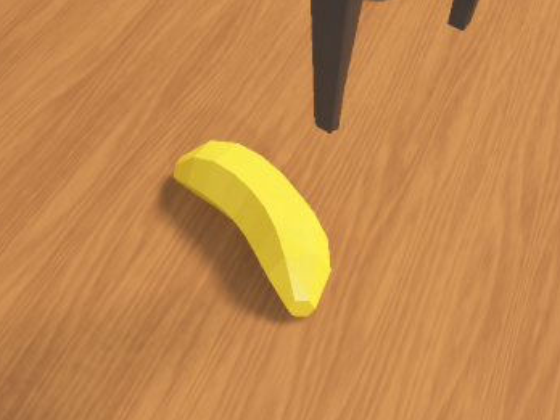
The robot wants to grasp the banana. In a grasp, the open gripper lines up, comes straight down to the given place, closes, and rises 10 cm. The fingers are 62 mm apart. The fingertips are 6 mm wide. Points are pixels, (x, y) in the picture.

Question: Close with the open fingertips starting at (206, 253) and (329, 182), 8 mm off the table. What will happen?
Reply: It's held firmly, and lifts cleanly.
